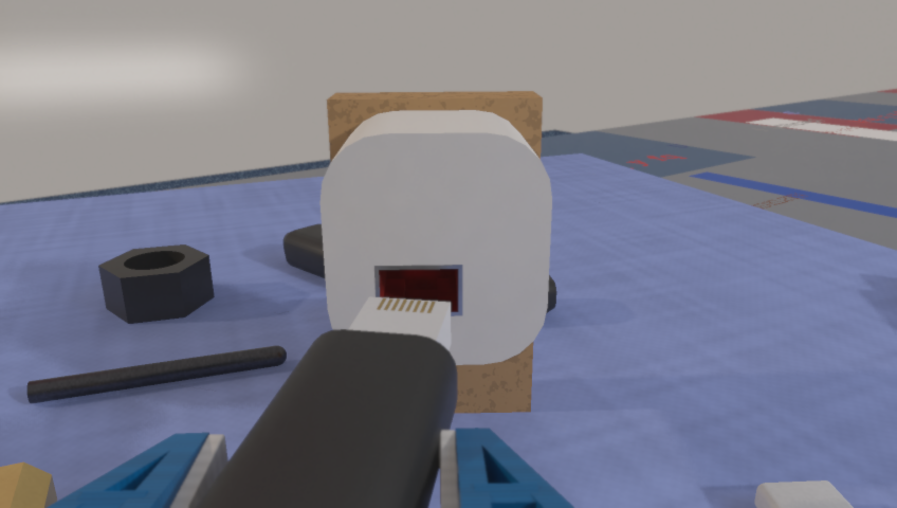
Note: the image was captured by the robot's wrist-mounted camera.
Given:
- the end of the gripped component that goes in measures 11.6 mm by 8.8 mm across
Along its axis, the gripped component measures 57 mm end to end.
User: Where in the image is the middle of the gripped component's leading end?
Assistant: [410, 319]
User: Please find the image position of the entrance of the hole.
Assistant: [419, 291]
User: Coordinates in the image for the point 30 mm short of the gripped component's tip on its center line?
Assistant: [346, 455]
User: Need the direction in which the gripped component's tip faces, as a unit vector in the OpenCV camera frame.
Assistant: [0.17, -0.37, 0.91]
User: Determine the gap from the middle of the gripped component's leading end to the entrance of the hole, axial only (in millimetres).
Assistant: 10.5 mm
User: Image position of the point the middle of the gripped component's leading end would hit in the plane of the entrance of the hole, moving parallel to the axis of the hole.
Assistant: [412, 291]
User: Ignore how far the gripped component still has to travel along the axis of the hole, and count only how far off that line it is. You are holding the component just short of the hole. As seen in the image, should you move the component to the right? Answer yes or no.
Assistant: Yes
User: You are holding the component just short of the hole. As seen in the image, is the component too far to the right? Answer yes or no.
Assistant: No
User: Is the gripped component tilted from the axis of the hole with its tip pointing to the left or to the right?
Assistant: Right
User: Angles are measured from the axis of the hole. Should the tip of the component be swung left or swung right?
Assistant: It should be swung left.
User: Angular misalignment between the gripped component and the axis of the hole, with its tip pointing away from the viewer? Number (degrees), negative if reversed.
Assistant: -3.8
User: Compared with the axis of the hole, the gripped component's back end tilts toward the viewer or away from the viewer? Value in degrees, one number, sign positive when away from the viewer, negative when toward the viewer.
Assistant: 3.8
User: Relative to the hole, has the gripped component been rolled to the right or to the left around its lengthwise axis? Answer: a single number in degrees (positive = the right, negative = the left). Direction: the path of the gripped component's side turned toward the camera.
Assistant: 0.0
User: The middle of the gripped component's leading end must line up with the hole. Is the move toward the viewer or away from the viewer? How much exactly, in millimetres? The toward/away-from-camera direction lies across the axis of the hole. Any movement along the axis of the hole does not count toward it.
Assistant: Toward, 0.2 mm
